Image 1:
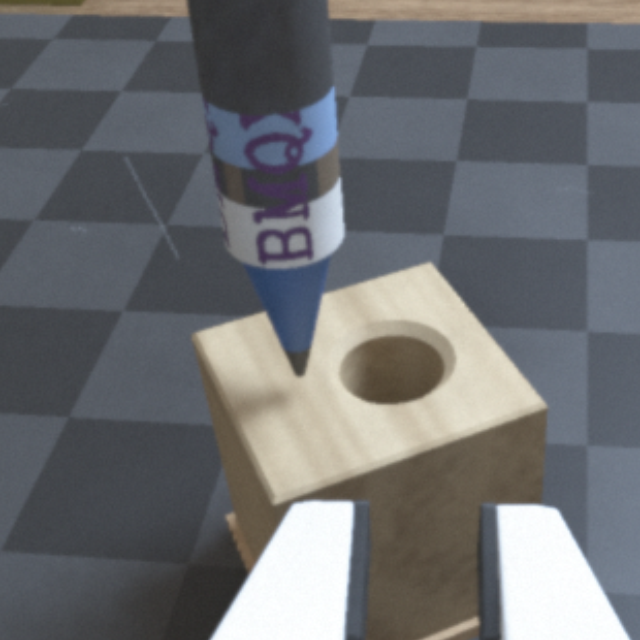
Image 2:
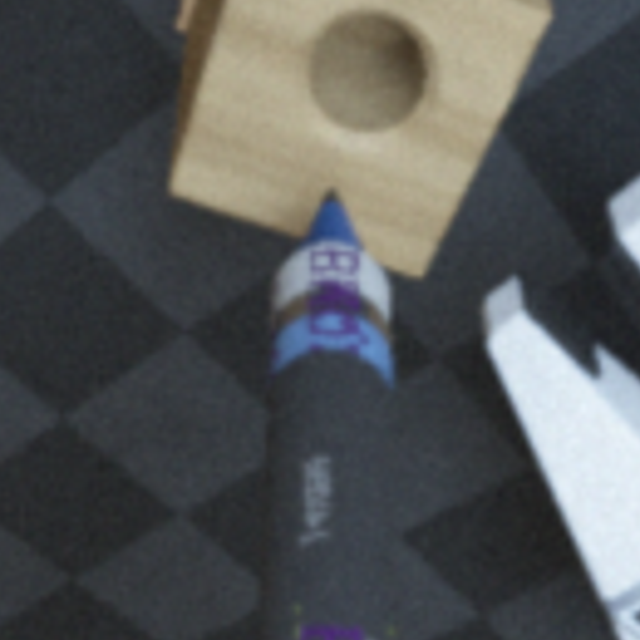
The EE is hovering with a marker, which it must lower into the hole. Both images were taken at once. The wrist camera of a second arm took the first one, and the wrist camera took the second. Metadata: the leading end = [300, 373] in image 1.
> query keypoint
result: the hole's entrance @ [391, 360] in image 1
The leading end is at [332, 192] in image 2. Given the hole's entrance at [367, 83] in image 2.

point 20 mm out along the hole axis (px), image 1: [382, 244]
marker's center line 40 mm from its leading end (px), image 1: [269, 102]
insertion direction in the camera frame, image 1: [0.03, 0.72, 0.69]
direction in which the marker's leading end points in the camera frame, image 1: [0.00, 0.74, 0.67]
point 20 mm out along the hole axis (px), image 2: [367, 179]
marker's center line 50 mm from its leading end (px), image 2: [329, 446]
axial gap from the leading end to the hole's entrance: 3.2 mm
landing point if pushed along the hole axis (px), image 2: [332, 177]
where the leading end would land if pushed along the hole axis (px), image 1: [302, 390]

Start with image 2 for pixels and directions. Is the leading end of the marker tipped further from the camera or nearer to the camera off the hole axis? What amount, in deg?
further, 2°

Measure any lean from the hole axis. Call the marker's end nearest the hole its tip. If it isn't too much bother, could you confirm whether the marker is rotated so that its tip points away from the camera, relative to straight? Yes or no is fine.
Yes

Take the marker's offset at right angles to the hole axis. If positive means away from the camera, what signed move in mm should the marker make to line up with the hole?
-12.9 mm

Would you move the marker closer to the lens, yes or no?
Yes

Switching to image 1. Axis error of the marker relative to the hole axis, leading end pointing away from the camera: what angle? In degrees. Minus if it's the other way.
-1
